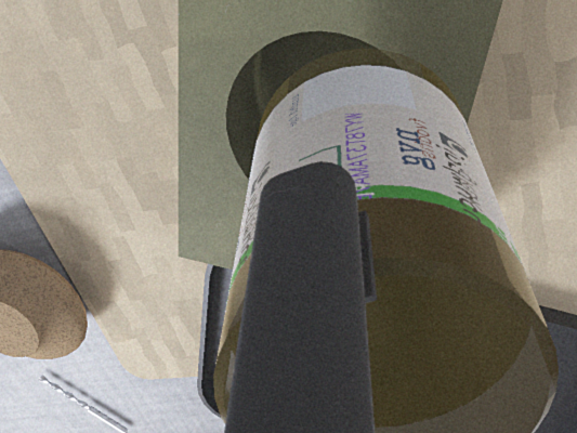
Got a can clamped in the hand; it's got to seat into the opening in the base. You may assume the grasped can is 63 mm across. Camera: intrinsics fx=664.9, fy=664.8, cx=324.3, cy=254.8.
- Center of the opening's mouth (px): (324, 134)
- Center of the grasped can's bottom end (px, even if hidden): (361, 148)
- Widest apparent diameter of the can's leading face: 194 px
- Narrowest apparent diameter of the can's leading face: 174 px
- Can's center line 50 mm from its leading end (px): (370, 243)
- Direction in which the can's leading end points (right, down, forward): [0.00, -0.59, 0.81]
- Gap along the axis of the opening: 20.7 mm
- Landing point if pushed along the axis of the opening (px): (371, 120)
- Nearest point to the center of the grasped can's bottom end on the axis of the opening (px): (311, 163)

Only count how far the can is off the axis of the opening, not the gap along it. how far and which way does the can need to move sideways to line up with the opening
12.5 mm left

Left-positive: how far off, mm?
-12.5 mm

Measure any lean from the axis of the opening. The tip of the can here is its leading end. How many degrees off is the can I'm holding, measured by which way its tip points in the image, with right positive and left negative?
-11°

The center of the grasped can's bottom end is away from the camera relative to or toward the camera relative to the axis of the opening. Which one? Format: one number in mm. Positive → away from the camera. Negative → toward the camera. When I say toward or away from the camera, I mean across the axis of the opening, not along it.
-11.5

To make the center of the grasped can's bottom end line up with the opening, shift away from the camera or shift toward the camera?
Away
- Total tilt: 12°
